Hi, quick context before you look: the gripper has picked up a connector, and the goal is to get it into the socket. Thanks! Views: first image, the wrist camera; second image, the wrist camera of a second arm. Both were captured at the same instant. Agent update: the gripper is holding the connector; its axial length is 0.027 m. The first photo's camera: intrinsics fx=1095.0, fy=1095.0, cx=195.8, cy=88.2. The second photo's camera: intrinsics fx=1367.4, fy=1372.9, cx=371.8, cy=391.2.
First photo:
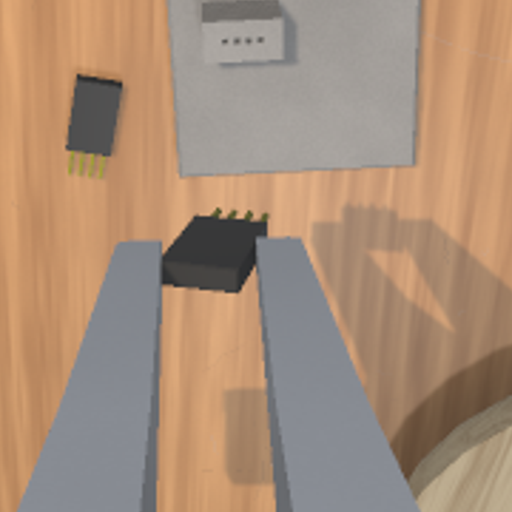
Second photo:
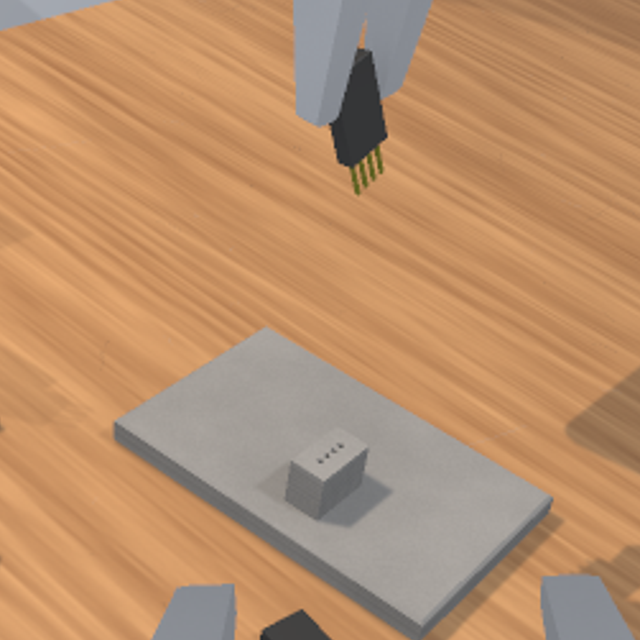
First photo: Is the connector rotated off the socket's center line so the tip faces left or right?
Right
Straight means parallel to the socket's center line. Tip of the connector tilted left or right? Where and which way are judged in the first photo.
Right
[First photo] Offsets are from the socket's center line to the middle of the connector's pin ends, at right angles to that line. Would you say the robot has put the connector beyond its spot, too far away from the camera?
No
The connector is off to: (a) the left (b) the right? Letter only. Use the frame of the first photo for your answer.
a
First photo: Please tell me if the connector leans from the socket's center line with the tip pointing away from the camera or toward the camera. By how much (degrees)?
Away, 13°
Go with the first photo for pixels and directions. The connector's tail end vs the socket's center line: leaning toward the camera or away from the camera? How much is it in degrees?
Toward, 13°
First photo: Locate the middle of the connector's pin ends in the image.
(242, 212)
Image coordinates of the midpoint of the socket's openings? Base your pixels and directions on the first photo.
(243, 41)
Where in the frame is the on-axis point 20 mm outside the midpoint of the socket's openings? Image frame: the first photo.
(247, 79)
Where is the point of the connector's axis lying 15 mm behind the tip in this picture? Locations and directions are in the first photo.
(219, 246)
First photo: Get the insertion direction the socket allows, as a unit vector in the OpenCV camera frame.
[0.00, -0.42, 0.91]
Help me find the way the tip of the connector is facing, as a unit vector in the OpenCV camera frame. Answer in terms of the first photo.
[0.27, -0.22, 0.94]
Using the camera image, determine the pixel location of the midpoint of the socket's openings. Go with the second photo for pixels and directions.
(330, 452)
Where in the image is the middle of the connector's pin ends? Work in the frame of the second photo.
(369, 183)
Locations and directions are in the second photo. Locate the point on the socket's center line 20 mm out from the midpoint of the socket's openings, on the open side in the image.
(343, 385)
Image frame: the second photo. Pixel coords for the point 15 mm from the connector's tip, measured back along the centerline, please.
(356, 117)
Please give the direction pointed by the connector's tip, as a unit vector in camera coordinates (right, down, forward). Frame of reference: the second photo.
[0.17, 0.71, 0.68]
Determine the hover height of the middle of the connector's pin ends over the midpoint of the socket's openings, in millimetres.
72.0 mm
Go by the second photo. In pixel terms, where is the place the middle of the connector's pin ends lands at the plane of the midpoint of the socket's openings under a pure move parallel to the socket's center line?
(319, 457)
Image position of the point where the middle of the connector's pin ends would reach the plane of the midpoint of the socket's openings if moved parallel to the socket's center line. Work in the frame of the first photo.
(228, 38)
